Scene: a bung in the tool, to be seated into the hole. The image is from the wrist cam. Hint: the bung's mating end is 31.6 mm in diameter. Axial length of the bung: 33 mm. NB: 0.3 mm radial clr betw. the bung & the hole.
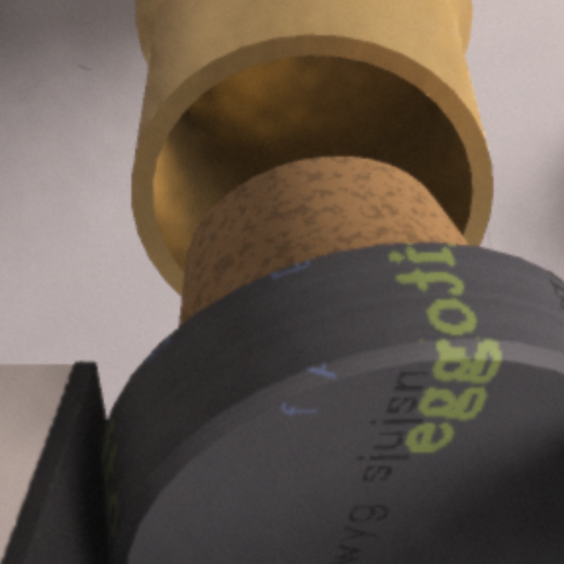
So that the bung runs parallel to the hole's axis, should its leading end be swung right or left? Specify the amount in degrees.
Right, 9°
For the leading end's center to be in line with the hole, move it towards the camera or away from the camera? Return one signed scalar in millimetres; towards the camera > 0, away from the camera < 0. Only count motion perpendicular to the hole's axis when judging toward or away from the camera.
+0.1
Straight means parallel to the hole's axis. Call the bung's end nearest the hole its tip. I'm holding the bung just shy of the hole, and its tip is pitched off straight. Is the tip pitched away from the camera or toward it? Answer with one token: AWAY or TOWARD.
TOWARD
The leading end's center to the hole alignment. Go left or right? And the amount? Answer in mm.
0.0 mm
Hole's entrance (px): (315, 198)
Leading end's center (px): (317, 257)
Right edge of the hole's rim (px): (472, 191)
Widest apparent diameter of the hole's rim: 319 px
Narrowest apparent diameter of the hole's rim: 269 px
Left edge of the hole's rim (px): (153, 206)
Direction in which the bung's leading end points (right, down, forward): [-0.27, -0.66, 0.70]
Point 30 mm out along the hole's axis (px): (324, 383)
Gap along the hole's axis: 10.7 mm
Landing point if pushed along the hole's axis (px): (314, 199)
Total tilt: 14°
